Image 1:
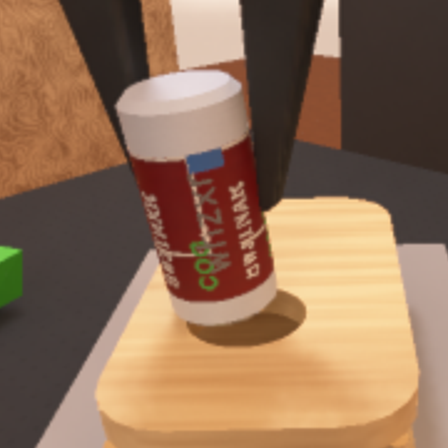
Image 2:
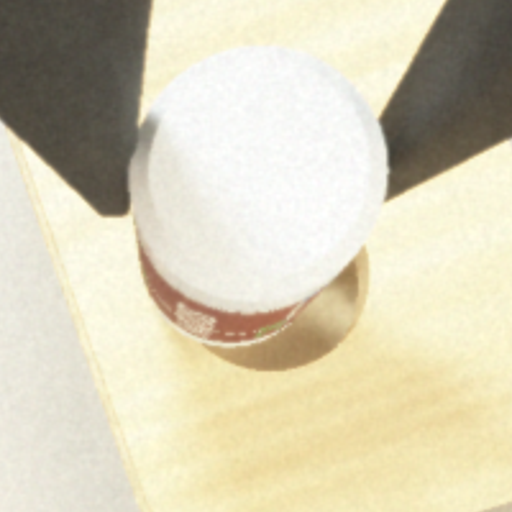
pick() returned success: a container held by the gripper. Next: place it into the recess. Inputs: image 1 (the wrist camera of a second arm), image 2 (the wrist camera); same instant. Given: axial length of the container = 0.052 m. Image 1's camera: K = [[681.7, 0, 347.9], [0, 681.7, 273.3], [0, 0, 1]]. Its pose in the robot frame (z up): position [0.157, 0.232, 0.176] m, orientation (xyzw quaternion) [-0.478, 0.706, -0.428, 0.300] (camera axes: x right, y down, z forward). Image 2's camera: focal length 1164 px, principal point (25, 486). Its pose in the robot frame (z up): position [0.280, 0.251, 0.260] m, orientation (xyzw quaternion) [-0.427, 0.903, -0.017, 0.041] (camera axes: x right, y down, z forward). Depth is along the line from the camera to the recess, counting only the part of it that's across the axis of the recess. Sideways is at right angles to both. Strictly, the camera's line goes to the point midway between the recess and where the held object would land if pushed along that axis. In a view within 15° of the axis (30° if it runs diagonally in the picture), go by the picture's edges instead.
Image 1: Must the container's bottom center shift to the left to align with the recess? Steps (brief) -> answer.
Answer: Bottom at (227, 300), recess at (247, 314)
Gap along the axis ≈ 1.9 mm
Pushed straight in, it lands at (227, 307)
Its miss has a component of 18.5 px to the left
Scale that way ≈ 4.24 px/mm
Offset = 18.5 / 4.24 = 4.4 mm
Answer: no
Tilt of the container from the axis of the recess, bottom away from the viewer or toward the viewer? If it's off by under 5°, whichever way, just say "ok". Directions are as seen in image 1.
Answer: ok
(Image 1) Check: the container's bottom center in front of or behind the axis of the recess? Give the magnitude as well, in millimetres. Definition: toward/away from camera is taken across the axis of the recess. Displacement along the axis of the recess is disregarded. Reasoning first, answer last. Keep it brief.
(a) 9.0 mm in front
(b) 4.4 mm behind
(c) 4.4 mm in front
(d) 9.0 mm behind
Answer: Image 1: bottom at (227, 300), recess at (247, 314)
Image 2: bottom at (229, 258), recess at (270, 274)
Let g be the gap along the axis, d the offset away from image 1's camera, and s the offset to the right in image 1
s ≈ -4.4 mm
In image 1 it looks 3.9 mm out along the axis: 0.87 g + 0.5 d + 0.01 s = 3.9
In image 2 it looks -6.0 mm across the axis (right is positive): -0.87 d + 0.49 s = -6.0
Solving: g = 2.0 mm, d = 4.4 mm
Answer: b
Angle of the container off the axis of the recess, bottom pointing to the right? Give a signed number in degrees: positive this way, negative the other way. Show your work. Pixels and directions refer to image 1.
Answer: Bottom at (227, 300)
50 mm back along its center line: (179, 95)
If it were straight, that would be at (203, 89)
The difference has a component of 24.5 px to the left
At about 4.98 px/mm, that's 24.5 / 4.98 = 4.9 mm
Its upper end leans asin(4.9 / 50) = 6° that way, so its bottom points to the right
Answer: +6
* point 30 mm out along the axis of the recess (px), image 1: (235, 195)
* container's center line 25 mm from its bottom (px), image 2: (240, 224)
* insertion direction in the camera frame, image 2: [0.06, 0.07, 1.00]
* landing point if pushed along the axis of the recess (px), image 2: (227, 262)
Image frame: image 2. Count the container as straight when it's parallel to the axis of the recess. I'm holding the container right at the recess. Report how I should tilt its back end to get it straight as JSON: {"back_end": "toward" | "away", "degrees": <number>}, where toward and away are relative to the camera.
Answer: {"back_end": "away", "degrees": 6}
